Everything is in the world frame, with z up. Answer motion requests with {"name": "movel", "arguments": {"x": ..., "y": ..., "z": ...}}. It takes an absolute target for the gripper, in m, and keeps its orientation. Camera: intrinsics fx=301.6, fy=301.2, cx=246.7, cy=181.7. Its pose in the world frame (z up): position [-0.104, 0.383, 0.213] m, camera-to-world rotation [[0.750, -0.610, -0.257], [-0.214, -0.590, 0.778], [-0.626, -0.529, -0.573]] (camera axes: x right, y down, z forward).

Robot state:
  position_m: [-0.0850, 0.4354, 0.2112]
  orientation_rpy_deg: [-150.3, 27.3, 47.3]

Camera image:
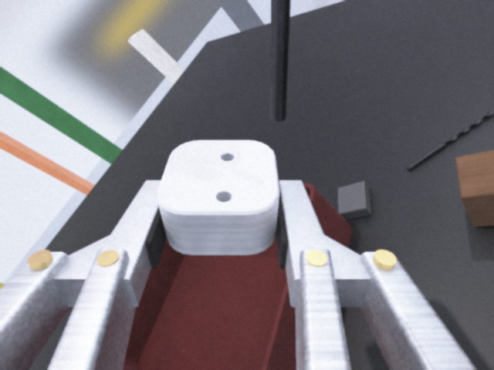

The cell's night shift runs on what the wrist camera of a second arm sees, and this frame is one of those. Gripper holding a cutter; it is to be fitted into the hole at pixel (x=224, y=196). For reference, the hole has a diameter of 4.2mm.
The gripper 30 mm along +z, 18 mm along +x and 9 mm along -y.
{"name": "movel", "arguments": {"x": -0.0670, "y": 0.4264, "z": 0.2412}}

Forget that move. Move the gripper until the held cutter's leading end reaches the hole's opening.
{"name": "movel", "arguments": {"x": -0.1083, "y": 0.4378, "z": 0.2027}}
